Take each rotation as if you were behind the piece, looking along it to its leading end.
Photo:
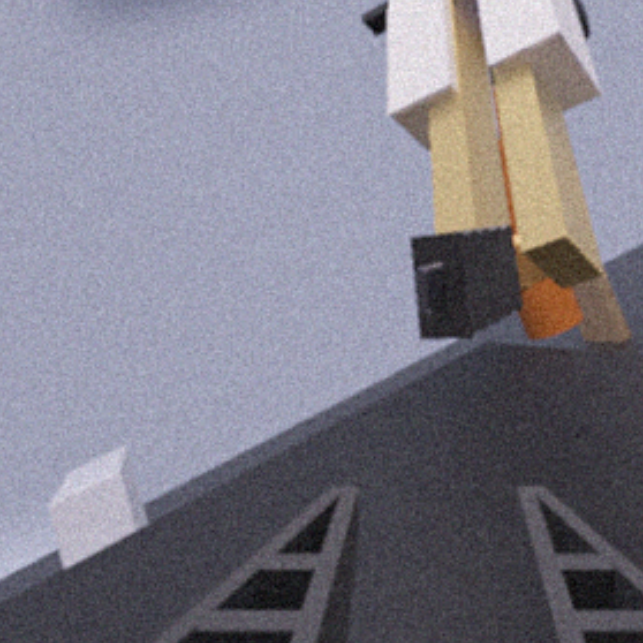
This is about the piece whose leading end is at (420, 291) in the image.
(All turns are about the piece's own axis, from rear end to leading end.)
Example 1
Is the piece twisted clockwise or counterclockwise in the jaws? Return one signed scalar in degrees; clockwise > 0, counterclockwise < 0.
-13

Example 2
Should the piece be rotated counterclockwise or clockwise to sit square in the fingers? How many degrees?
13° clockwise
